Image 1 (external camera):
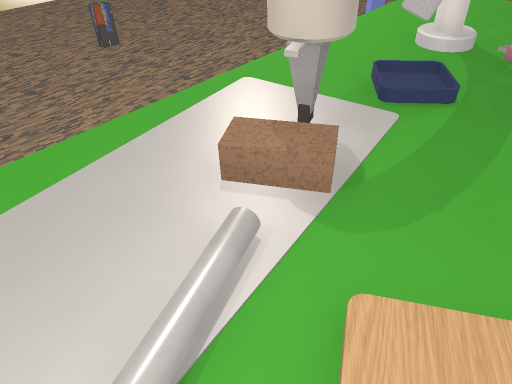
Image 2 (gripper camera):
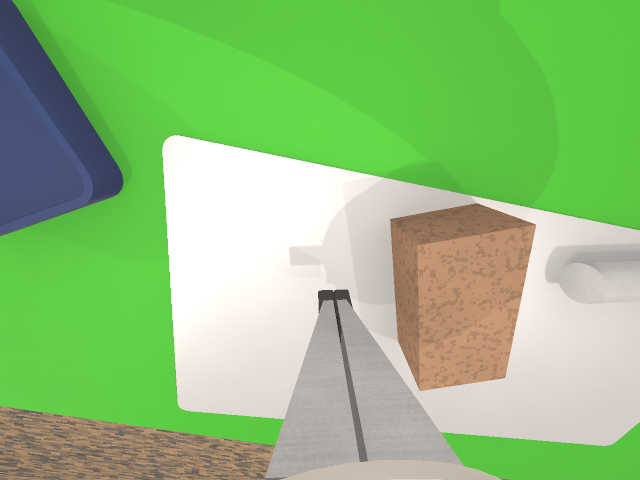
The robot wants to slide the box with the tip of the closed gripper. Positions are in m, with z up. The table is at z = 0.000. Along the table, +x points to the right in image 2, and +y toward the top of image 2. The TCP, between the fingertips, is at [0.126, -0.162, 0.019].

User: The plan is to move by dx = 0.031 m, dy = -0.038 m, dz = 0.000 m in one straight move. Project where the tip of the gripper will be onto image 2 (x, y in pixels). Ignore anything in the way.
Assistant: [378, 345]

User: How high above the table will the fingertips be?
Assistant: 0.019 m

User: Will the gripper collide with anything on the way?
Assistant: No

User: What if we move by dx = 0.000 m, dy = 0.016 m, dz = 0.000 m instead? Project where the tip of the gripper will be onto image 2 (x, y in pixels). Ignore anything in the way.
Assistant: [333, 273]

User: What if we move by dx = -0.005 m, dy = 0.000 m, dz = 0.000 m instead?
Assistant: [325, 298]

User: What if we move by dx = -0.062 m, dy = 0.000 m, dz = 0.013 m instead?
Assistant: [217, 316]

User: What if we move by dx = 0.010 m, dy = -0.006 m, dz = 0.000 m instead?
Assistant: [350, 306]

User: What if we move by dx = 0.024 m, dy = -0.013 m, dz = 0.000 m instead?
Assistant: [372, 314]
